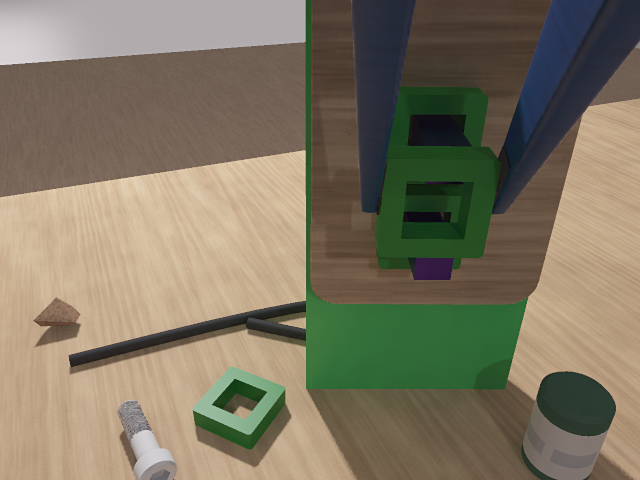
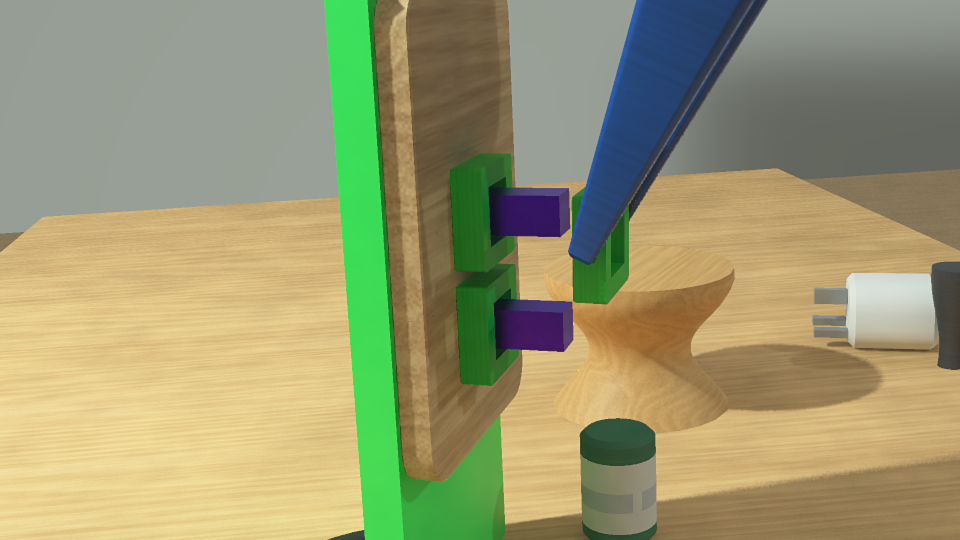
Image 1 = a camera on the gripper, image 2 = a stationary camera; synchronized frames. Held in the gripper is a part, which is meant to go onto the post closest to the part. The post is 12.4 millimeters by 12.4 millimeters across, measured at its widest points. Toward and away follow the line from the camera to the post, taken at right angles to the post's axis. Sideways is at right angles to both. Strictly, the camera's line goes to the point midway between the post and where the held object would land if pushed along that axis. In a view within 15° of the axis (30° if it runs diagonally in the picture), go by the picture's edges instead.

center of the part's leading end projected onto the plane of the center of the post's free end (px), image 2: [560, 238]
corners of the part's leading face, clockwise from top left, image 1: [381, 145], [492, 146], [474, 241], [374, 239]
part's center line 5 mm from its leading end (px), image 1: [433, 203]
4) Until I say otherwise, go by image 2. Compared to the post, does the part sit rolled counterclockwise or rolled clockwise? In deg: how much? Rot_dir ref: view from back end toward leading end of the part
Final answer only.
0°
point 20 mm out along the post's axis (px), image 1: [464, 194]
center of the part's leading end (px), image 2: [585, 238]
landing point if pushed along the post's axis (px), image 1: [426, 184]
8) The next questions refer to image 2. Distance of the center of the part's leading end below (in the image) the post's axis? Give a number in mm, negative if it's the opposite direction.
+7.6
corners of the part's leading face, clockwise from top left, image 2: [571, 196], [596, 177], [597, 276], [572, 303]
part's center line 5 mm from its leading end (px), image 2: [601, 239]
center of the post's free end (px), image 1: [448, 165]
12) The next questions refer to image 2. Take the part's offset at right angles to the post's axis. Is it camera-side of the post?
Yes.
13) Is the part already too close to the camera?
Yes
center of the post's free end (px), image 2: [564, 212]
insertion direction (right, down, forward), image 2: [-0.95, -0.03, 0.31]
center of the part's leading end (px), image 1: [430, 195]
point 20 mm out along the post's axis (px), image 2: [631, 213]
